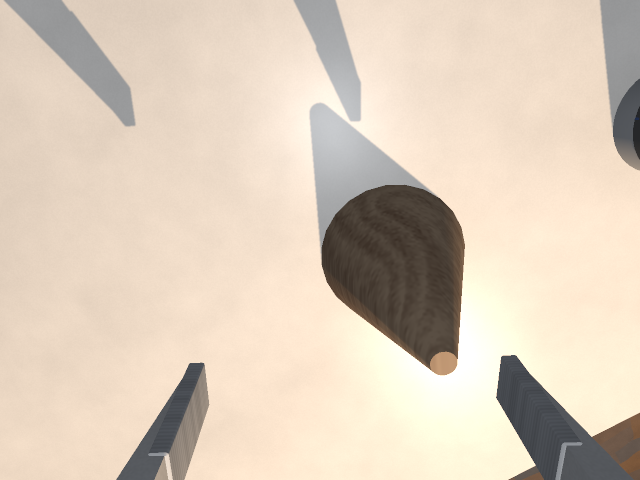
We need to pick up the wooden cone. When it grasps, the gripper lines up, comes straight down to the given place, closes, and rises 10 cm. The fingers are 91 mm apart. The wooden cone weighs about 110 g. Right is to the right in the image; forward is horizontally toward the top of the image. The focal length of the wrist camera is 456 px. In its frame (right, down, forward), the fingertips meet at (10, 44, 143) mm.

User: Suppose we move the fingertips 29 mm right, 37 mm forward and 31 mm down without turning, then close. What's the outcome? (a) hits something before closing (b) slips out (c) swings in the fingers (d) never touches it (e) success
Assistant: d

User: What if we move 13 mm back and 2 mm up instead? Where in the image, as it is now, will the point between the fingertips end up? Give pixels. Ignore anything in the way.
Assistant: (352, 418)

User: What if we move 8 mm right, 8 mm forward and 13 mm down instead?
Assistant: (375, 335)

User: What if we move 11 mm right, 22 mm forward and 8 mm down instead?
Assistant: (386, 304)

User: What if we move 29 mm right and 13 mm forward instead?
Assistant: (448, 343)
